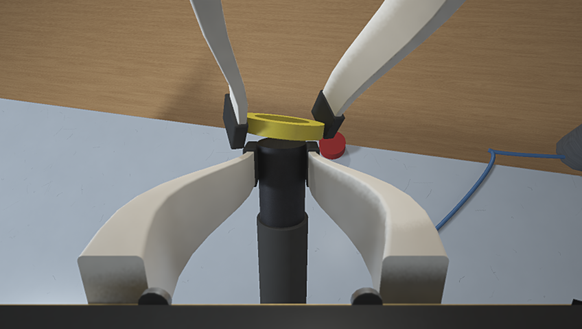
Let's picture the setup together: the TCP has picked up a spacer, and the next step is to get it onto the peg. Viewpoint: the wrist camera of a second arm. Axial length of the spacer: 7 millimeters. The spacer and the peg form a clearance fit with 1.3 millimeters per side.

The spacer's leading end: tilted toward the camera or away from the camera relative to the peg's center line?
Toward
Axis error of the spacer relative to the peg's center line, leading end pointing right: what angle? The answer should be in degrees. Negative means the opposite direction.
-7
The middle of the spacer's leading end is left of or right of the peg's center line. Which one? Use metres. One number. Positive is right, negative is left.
0.000
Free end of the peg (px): (281, 142)
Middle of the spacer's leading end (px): (280, 132)
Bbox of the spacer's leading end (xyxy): [238, 125, 322, 140]
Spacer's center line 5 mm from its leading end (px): (281, 122)
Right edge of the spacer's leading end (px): (322, 137)
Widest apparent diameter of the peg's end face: 49 px
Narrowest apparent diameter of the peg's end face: 13 px
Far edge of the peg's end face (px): (281, 136)
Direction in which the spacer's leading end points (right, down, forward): [-0.12, 0.96, 0.23]
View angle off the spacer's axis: 82°
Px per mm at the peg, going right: 1.9
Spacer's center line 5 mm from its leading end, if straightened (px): (280, 123)
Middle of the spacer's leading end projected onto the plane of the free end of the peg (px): (280, 142)
